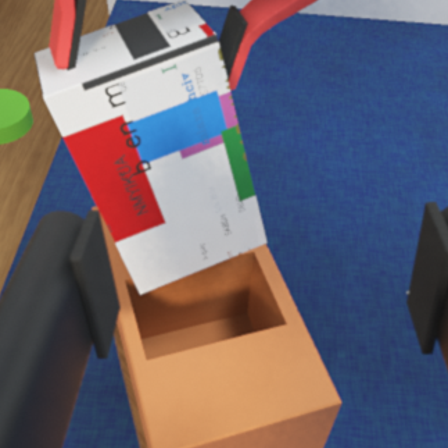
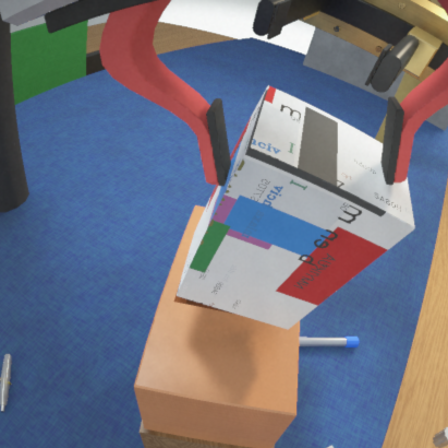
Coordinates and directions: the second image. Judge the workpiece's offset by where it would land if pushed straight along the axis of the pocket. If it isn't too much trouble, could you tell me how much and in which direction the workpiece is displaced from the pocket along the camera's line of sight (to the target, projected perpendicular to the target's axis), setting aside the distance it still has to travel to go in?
16.3 mm toward the camera
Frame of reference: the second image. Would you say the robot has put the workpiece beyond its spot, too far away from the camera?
No
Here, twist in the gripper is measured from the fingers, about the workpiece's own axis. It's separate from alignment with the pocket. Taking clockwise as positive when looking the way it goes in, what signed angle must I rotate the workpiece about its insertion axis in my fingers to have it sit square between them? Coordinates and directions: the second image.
-5°
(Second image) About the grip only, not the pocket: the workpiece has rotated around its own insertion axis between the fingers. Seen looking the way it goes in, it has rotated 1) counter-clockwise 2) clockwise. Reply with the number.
2
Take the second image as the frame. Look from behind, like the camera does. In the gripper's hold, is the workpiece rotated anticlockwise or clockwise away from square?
It's rotated clockwise by 5 degrees.
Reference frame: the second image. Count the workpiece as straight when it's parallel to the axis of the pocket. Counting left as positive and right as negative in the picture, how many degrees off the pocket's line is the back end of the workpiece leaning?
-13°
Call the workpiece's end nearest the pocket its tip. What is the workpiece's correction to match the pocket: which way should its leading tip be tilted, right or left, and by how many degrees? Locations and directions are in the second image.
Right, 13 degrees
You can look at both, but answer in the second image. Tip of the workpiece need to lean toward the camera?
Yes
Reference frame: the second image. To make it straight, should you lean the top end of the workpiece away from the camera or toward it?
away
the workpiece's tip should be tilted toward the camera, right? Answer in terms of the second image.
yes
